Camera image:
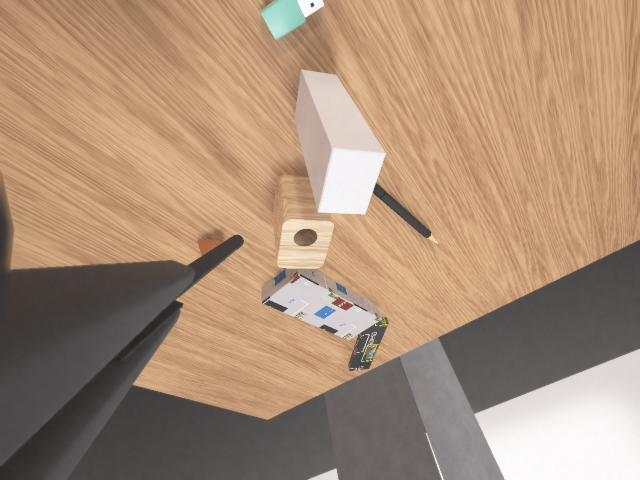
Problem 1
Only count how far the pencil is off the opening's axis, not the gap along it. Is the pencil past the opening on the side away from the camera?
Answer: No
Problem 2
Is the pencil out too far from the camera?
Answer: No
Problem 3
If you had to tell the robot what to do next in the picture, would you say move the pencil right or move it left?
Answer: I'd say move it right.
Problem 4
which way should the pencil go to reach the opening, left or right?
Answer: right
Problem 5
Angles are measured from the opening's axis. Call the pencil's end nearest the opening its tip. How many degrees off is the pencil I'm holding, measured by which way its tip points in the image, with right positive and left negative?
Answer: 10°
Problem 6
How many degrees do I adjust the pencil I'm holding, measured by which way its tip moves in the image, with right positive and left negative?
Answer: -10°
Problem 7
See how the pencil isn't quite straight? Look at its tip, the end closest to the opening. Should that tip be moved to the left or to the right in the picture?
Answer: Left
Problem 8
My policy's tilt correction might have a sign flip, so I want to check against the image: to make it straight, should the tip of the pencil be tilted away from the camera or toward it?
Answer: The tip should be tilted toward the camera.
